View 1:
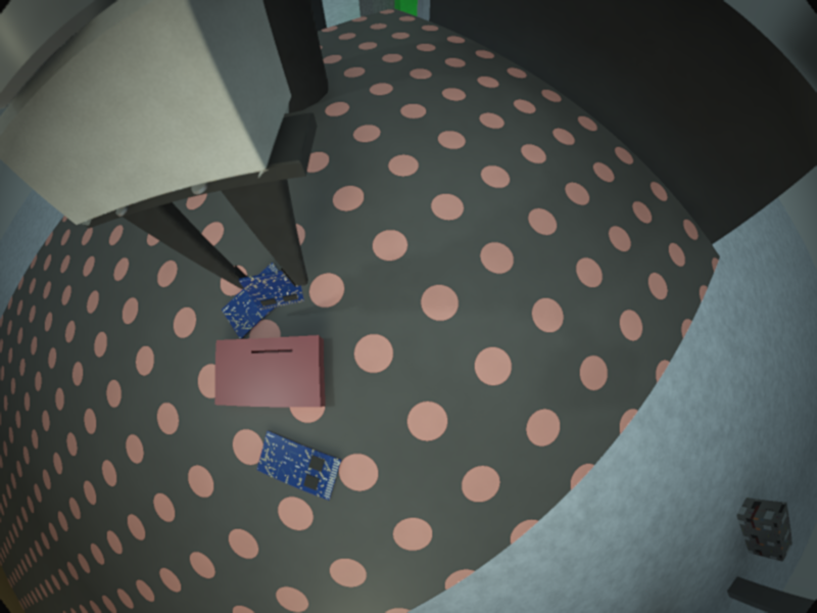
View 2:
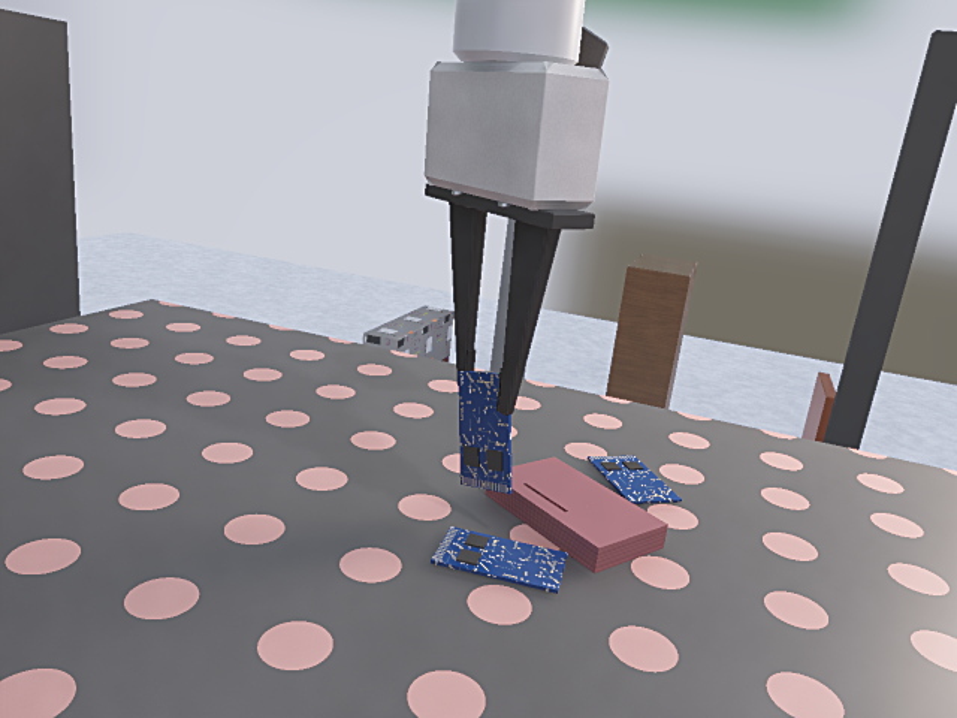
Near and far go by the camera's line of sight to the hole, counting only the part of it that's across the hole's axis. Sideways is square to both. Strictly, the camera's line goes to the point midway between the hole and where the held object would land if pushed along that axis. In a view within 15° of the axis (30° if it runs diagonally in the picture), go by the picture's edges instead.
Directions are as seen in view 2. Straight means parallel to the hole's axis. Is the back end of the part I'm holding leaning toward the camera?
No.
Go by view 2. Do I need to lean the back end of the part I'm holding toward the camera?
Yes.
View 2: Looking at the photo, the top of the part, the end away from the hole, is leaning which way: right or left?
left
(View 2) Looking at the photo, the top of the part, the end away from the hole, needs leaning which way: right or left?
right
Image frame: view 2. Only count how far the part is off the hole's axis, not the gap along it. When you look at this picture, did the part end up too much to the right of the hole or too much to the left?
left
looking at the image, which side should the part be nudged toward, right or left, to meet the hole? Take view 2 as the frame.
right
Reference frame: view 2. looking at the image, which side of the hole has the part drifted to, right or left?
left
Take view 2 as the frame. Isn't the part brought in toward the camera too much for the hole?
Yes
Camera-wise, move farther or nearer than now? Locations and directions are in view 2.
Farther
